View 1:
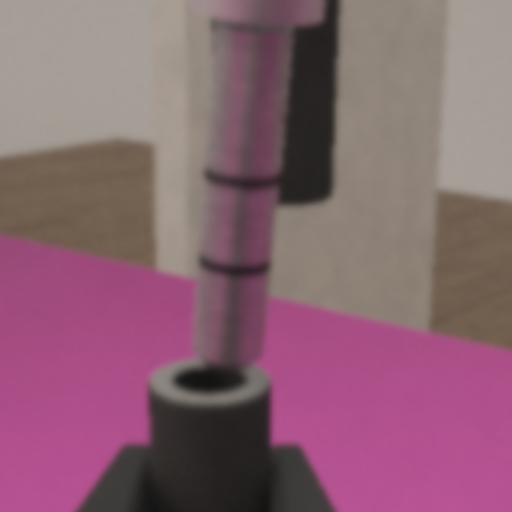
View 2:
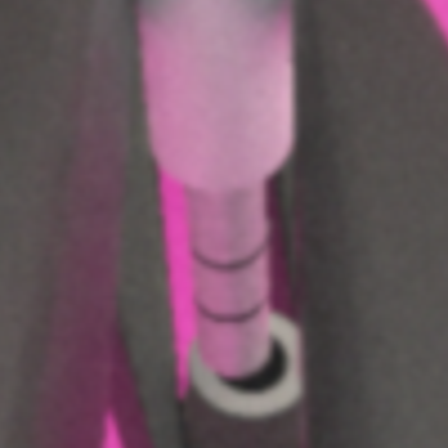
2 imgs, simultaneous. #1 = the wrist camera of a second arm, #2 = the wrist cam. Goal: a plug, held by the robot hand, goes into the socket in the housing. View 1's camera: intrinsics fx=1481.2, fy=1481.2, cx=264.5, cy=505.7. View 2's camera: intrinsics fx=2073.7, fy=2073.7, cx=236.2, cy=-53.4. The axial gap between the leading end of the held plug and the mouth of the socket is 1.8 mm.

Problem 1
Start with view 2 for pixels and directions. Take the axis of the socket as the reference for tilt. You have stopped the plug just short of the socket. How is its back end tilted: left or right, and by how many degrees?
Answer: Left, 4.6°
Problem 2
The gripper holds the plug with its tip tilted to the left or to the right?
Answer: The tip is tilted to the right.
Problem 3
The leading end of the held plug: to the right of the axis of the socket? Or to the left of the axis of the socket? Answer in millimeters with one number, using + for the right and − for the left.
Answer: -1.5
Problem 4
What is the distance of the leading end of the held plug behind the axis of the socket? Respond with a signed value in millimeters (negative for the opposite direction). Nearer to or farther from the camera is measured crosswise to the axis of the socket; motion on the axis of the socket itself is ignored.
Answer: -0.3
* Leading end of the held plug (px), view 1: [226, 361]
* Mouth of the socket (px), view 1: [209, 380]
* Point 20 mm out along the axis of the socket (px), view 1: [207, 157]
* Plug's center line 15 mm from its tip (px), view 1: [240, 196]
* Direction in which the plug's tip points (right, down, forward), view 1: [-0.09, 0.88, 0.46]
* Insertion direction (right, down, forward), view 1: [-0.01, 0.89, 0.46]
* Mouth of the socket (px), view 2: [250, 361]
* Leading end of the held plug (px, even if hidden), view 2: [234, 351]
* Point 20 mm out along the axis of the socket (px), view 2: [263, 224]
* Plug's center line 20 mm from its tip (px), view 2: [225, 212]
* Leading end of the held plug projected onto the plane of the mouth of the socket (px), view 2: [233, 362]
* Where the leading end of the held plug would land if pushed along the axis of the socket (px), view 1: [226, 380]
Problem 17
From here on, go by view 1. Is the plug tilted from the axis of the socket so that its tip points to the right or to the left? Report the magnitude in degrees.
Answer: 4.6° left
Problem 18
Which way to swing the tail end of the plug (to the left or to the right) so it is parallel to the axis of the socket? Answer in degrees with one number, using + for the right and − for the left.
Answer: -4.6
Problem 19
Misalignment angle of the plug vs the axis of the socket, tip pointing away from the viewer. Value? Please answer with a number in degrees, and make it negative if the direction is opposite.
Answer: 0.6
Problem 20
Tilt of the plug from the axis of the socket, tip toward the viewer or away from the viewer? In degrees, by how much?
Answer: 0.6° away
